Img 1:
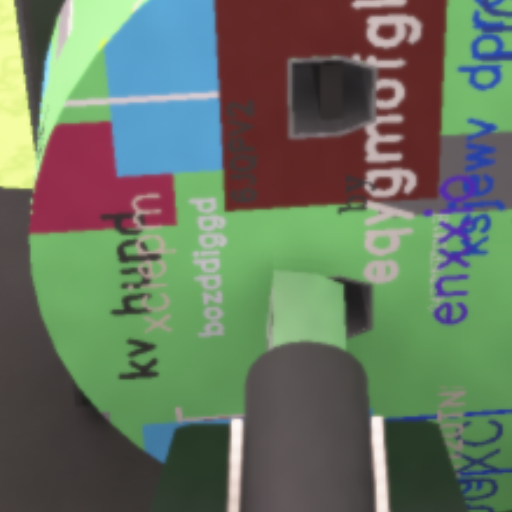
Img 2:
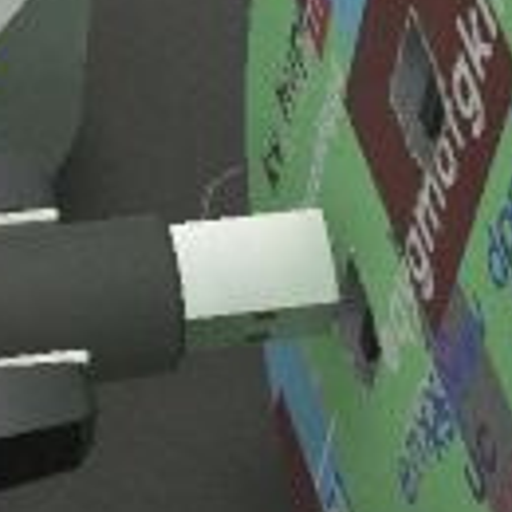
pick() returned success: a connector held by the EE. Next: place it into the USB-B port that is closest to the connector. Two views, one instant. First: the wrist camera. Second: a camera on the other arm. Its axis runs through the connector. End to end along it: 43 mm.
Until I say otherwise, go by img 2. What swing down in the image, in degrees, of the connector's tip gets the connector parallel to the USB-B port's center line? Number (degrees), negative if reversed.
-4
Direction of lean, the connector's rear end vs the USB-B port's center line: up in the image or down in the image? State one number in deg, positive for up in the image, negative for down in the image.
4
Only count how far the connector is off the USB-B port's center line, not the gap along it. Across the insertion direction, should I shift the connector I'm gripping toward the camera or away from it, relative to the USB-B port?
I should shift it away from the camera.
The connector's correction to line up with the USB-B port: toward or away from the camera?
Away
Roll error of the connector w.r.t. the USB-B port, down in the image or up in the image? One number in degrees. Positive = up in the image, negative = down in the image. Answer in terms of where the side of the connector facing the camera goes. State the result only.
-7
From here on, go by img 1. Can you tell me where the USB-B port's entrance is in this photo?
[332, 309]
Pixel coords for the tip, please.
[305, 300]
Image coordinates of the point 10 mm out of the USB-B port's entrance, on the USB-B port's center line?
[342, 375]
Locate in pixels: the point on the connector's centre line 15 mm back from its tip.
[306, 404]
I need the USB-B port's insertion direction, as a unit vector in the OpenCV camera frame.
[-0.10, -0.56, 0.82]
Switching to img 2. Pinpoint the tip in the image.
[325, 275]
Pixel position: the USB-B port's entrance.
[359, 329]
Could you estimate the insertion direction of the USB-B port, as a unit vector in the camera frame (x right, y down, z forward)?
[0.97, -0.19, 0.12]
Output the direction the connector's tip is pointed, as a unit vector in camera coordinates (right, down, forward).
[0.99, -0.12, 0.09]
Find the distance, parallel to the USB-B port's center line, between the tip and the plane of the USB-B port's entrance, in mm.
2 mm
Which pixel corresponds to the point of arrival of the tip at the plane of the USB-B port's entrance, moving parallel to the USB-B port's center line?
[353, 270]
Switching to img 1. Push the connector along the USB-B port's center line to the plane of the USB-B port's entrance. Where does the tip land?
[303, 286]
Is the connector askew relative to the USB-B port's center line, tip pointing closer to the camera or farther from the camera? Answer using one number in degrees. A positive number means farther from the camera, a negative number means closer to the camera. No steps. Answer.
1
